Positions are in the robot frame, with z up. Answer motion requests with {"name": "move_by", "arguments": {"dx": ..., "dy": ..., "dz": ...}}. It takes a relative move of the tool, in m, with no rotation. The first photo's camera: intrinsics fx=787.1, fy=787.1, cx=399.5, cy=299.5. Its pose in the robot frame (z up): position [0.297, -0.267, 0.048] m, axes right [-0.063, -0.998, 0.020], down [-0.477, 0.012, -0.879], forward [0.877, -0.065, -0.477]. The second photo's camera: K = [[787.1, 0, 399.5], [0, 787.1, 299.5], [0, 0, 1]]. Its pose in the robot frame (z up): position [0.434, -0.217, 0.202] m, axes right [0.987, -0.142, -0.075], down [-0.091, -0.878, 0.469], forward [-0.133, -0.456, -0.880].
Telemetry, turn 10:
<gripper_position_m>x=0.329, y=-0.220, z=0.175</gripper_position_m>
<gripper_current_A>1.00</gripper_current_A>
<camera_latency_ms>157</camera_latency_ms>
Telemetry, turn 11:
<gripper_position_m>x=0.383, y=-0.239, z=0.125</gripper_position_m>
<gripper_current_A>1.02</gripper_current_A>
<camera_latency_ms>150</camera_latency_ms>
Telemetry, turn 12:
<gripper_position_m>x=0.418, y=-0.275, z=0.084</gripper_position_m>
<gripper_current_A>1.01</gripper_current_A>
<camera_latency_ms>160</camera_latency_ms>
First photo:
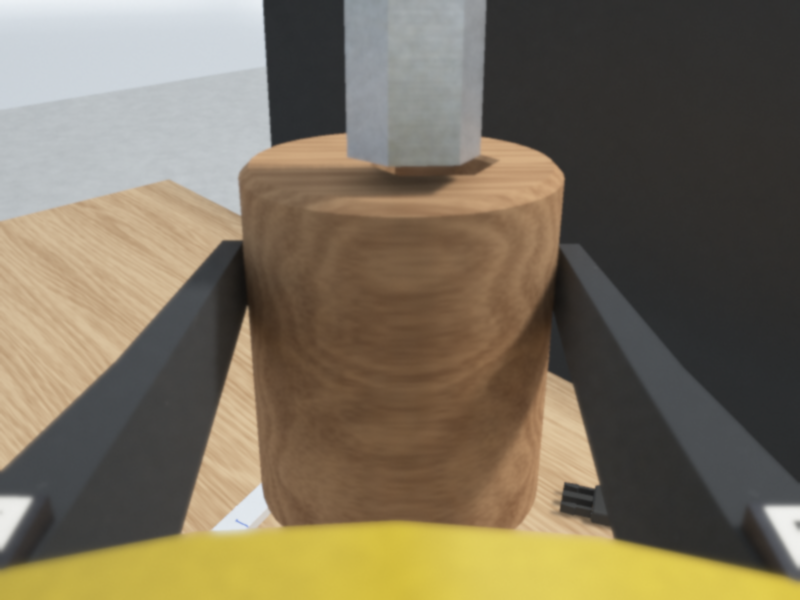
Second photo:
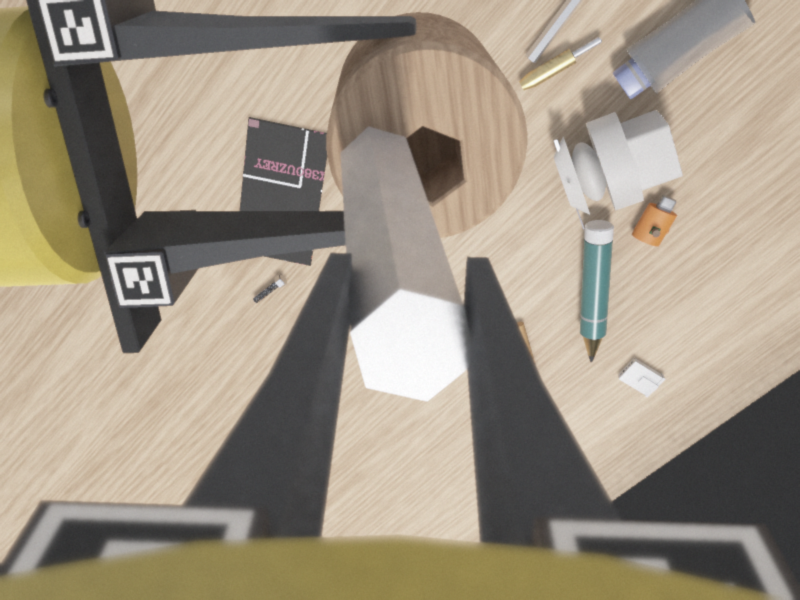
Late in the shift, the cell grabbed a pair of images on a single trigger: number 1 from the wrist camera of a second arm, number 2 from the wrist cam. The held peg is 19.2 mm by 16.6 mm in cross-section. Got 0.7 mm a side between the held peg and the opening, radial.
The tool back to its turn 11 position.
{"name": "move_by", "arguments": {"dx": -0.035, "dy": 0.036, "dz": 0.041}}
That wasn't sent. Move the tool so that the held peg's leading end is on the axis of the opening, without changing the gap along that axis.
{"name": "move_by", "arguments": {"dx": 0.012, "dy": -0.004, "dz": -0.001}}
